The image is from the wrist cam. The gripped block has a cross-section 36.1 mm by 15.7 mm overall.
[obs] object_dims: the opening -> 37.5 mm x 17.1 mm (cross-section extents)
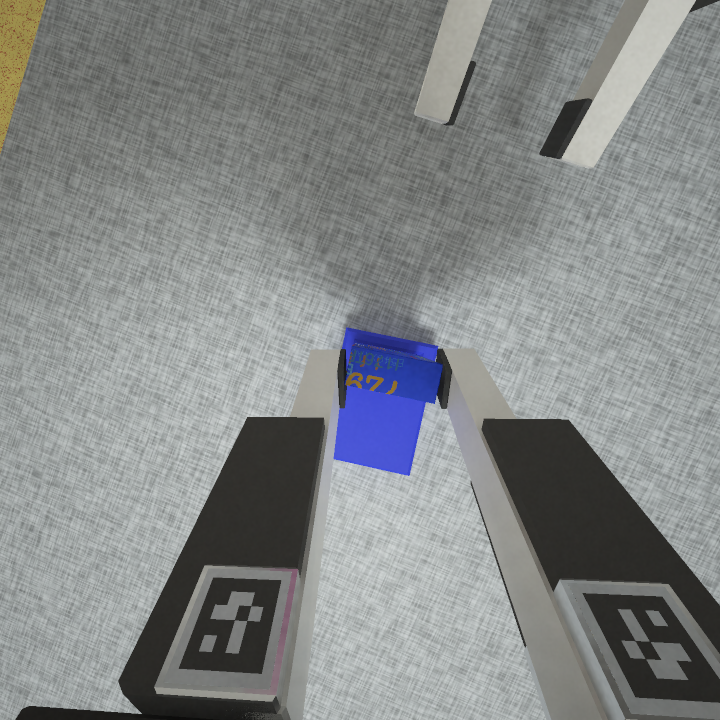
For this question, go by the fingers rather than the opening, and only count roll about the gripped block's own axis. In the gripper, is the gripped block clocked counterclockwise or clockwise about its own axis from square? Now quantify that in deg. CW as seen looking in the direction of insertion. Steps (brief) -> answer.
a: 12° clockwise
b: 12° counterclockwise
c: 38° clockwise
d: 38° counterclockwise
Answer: Across its tip, its midline runs from (381, 376) to (387, 348)
Square in the fingers, that would run from (384, 376) to (384, 348)
So it's rolled about 12° clockwise
=> a
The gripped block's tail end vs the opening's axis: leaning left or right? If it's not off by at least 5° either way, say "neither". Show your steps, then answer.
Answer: Tip at (384, 362)
50 mm back along its center line: (391, 372)
If it were straight, that would be at (391, 372)
The difference has a component of 0.1 px left
At about 2.45 px/mm, that's 0.1 / 2.45 = 0.0 mm
Its tail end leans asin(0.0 / 50) = 0° that way
=> neither
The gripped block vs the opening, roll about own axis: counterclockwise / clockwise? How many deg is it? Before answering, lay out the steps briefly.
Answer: Across its tip, its midline runs from (381, 376) to (387, 348)
Matched to the opening, that would run from (381, 376) to (387, 348)
So it's rolled about 0°
=> 0°
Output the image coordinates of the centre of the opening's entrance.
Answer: (385, 363)
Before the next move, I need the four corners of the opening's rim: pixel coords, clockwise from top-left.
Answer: (357, 342), (419, 355), (413, 383), (351, 370)
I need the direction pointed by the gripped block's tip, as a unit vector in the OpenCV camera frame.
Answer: [0.06, -0.06, 1.00]
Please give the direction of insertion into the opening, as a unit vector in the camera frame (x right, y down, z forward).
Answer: [0.06, -0.06, 1.00]
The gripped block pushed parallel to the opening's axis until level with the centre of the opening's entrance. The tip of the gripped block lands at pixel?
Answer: (383, 361)
